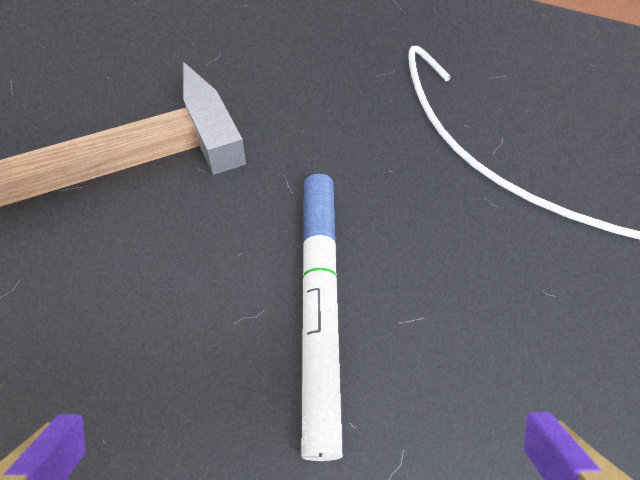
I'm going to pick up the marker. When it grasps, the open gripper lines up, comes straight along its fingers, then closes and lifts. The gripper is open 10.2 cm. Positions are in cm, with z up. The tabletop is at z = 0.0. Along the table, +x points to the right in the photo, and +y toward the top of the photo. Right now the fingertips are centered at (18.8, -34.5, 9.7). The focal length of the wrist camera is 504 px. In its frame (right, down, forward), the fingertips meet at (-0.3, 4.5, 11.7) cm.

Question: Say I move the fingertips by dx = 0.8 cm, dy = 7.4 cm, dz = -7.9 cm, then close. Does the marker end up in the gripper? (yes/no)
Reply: no

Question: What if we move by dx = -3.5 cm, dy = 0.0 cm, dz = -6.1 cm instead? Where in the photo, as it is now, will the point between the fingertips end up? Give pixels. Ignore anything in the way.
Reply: (201, 476)

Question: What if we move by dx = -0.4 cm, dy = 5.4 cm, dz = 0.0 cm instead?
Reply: (294, 240)

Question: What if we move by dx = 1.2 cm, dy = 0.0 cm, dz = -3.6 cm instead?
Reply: (347, 463)

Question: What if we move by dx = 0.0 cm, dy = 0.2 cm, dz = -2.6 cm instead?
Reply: (307, 447)

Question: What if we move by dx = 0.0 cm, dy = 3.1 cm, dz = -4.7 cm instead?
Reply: (308, 371)

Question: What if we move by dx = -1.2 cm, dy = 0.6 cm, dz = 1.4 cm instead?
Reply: (253, 389)
